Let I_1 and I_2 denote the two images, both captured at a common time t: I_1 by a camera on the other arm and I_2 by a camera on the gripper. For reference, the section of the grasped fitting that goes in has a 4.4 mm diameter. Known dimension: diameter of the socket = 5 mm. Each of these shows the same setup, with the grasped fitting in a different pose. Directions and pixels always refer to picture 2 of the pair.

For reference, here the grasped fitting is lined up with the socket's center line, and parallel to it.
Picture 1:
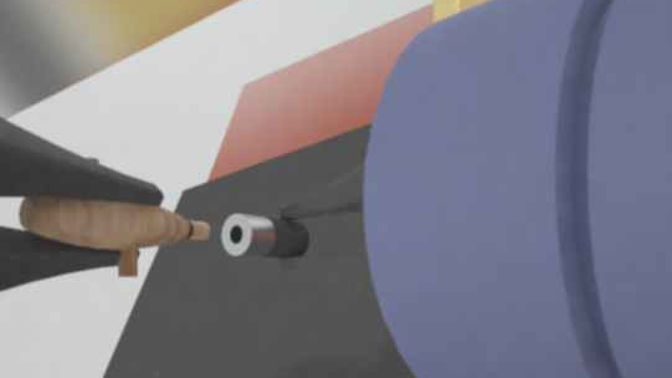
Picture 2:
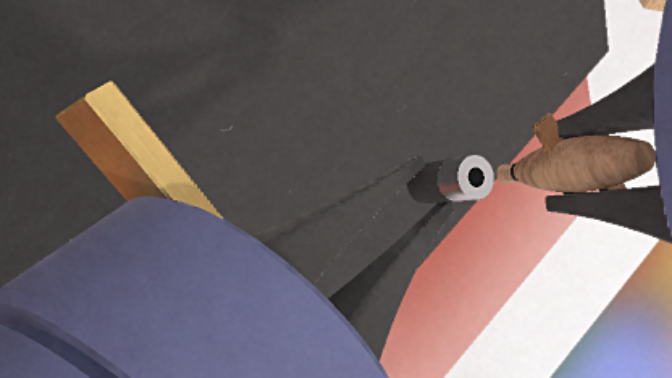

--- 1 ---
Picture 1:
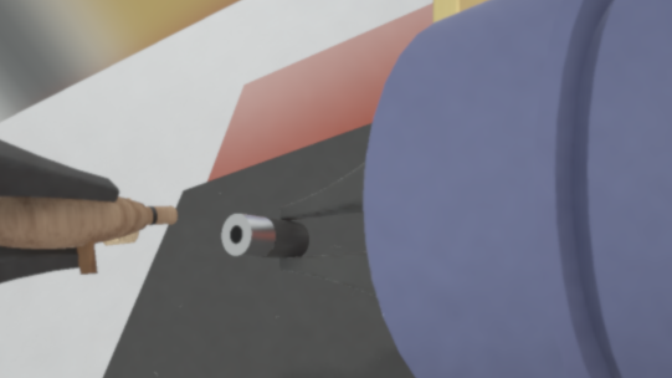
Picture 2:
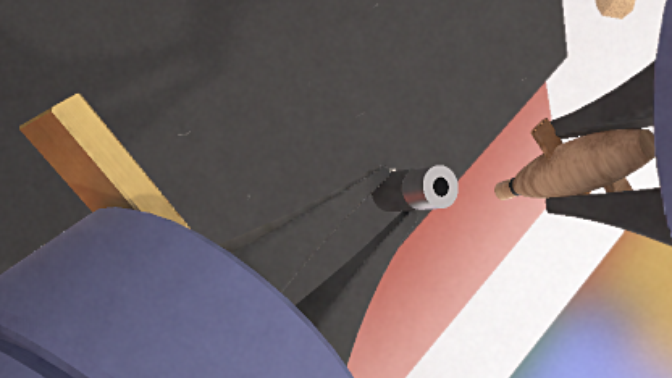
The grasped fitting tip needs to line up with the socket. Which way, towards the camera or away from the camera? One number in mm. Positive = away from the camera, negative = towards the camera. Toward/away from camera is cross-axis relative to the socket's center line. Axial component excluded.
-2
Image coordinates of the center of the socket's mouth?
(441, 186)
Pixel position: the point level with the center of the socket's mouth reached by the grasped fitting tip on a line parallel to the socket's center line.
(448, 196)

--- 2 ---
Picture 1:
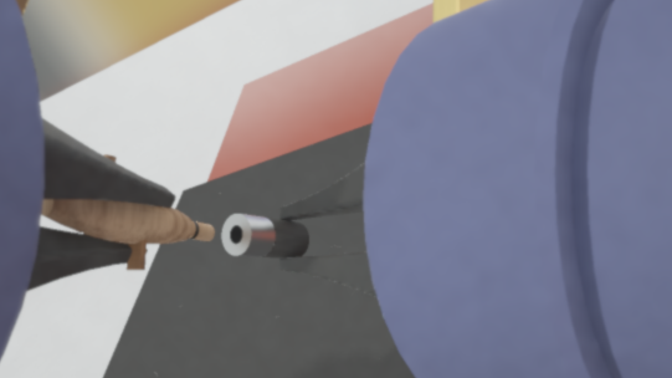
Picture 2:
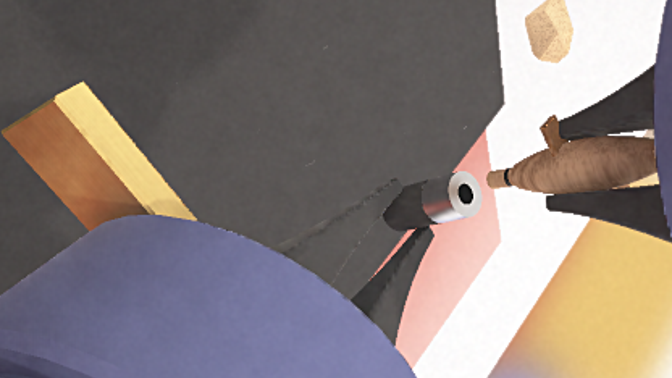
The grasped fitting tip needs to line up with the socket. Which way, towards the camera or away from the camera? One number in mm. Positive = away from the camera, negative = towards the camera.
-4
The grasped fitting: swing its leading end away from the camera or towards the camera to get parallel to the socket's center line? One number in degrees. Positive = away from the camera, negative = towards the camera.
0.5
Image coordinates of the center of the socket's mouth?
(465, 194)
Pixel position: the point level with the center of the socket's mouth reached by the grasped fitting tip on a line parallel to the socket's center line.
(476, 184)

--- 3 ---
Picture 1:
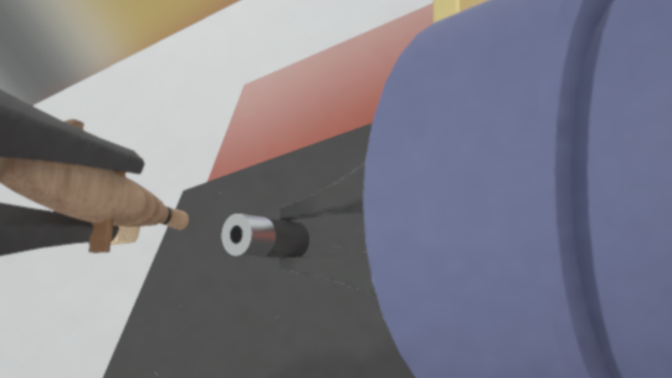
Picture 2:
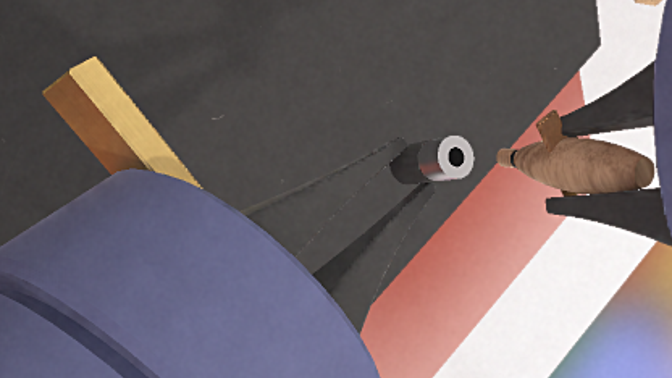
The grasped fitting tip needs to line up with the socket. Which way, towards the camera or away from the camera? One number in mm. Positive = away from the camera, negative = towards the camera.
-1
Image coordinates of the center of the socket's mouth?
(456, 157)
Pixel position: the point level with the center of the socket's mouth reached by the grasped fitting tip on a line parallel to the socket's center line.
(459, 163)

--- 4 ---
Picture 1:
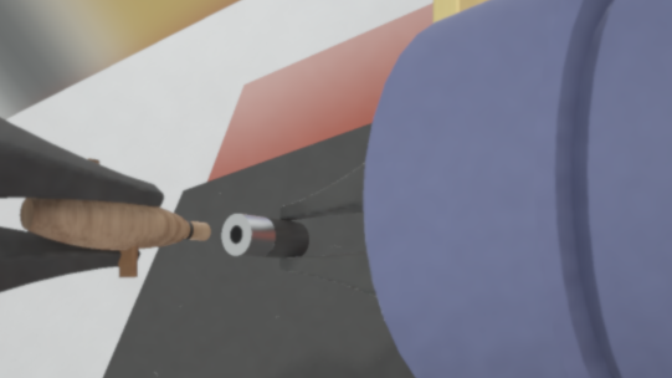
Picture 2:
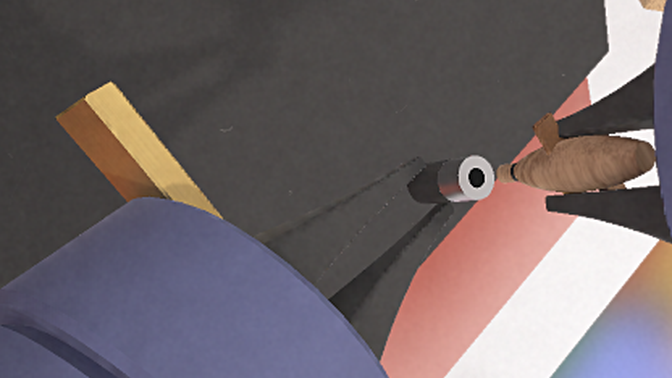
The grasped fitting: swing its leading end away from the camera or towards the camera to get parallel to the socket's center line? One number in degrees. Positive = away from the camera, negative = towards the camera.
0.0
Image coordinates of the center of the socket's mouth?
(476, 177)
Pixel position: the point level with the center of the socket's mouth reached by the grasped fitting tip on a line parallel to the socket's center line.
(476, 177)

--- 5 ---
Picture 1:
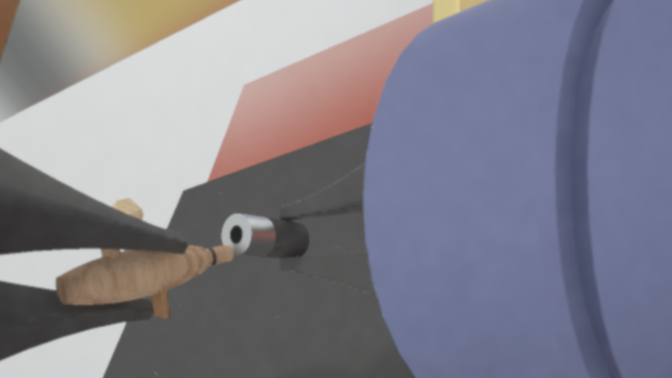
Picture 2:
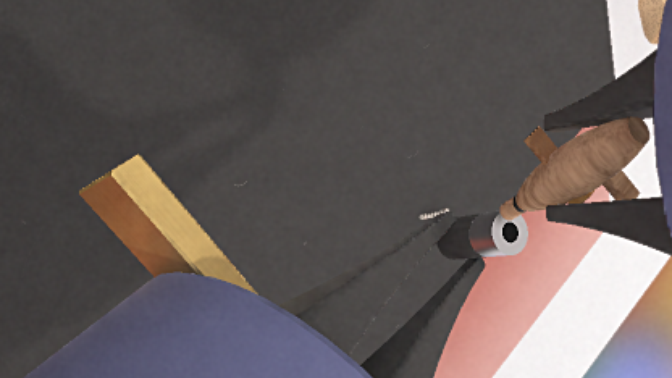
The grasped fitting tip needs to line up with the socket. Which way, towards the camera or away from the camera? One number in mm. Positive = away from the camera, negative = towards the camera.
1
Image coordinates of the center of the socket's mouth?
(510, 232)
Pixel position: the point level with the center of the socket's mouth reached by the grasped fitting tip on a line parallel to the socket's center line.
(504, 212)
